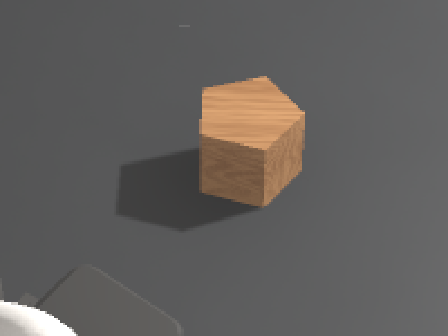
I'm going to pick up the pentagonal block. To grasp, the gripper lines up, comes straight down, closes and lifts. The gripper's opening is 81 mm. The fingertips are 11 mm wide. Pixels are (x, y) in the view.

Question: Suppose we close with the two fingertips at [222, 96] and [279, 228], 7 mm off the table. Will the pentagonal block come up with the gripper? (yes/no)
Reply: yes
